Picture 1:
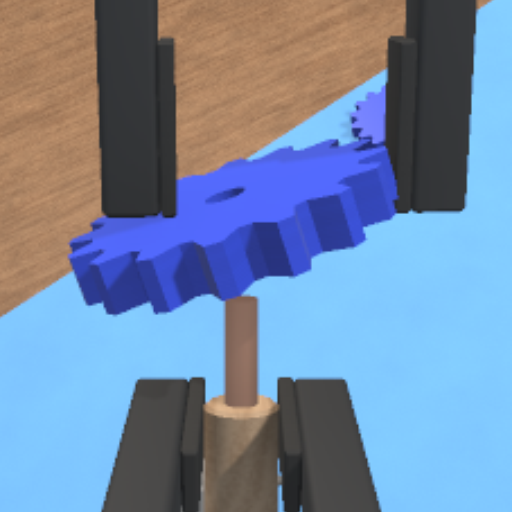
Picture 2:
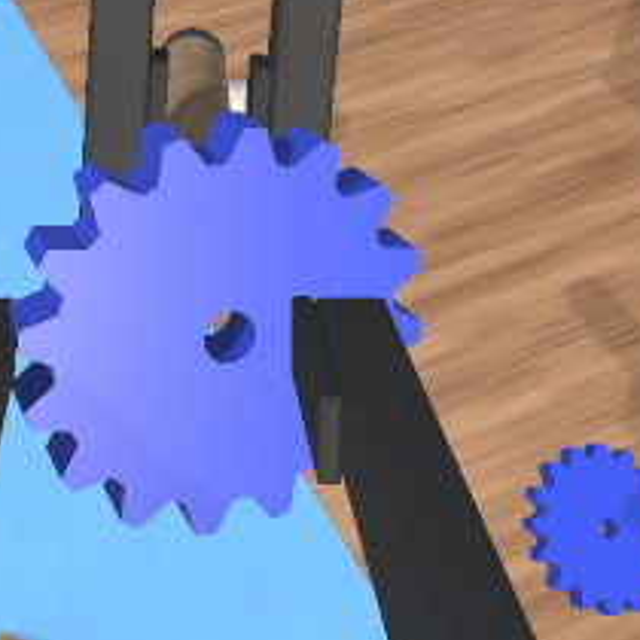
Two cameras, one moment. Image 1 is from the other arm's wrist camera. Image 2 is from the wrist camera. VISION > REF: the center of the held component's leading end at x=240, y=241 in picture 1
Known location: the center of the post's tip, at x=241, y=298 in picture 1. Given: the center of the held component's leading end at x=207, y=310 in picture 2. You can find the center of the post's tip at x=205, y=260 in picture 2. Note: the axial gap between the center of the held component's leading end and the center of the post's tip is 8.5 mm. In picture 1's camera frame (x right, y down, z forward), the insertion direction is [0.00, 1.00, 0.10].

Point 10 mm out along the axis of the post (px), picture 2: x=207, y=301
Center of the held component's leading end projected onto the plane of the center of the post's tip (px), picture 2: x=204, y=275
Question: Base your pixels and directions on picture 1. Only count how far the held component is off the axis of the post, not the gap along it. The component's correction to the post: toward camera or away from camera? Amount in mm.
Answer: Toward camera, 2.2 mm.
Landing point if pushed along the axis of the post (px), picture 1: x=240, y=295
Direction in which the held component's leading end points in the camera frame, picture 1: [0.30, 0.92, 0.23]
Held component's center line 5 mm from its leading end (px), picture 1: x=230, y=211
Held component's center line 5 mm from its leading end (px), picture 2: x=221, y=327
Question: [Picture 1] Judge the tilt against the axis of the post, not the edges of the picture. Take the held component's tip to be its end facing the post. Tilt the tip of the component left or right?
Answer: Left
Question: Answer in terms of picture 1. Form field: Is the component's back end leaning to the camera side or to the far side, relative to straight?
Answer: The back end leans 8° to the camera side.
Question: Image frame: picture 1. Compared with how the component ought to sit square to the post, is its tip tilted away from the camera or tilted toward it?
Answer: Away from the camera
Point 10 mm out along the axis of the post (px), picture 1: x=241, y=233
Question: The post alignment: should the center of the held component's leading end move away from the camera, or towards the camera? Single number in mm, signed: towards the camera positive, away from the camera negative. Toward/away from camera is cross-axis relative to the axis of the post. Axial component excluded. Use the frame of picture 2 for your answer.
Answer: 2.2
